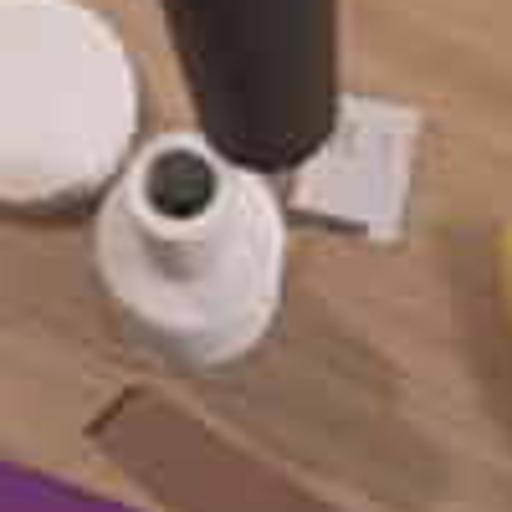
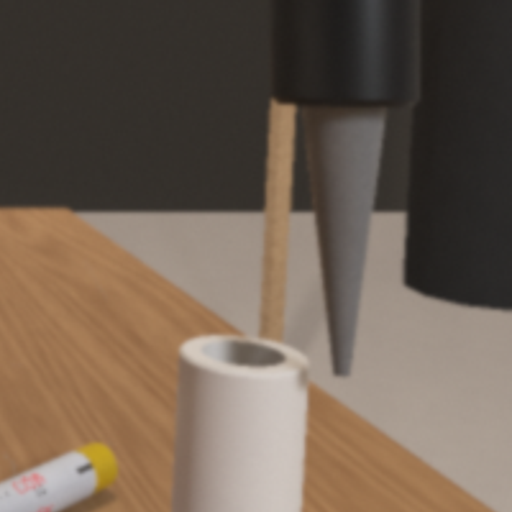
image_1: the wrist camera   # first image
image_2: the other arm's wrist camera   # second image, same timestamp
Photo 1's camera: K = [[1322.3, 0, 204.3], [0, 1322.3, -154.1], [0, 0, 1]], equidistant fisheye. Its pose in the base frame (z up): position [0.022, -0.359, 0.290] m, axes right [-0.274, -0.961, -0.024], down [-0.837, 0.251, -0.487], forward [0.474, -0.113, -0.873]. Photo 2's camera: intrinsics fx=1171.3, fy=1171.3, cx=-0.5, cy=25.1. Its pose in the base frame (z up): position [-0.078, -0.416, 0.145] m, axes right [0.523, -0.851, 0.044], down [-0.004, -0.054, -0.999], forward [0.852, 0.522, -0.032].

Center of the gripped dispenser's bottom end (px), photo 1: (279, 182)
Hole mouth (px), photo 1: (180, 184)
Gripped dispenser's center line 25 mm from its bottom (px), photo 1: (270, 128)
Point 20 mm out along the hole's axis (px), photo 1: (173, 147)
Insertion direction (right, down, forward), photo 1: [0.02, 0.49, 0.87]
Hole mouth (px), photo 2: (243, 353)
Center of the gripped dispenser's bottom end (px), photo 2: (341, 374)
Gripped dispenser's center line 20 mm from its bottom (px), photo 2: (342, 212)
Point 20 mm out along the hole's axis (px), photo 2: (251, 204)
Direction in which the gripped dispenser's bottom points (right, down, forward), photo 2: [-0.02, 1.00, -0.04]
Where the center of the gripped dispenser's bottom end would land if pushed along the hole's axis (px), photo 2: (341, 384)
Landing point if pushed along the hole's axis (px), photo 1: (278, 184)

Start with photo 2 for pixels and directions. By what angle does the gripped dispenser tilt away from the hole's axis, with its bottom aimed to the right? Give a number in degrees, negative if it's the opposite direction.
2

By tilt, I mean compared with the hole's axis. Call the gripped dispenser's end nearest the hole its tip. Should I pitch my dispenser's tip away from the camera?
Yes.

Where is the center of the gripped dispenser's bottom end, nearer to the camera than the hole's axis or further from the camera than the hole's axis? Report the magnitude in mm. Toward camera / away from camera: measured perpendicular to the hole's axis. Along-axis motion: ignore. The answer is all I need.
Nearer, 8 mm
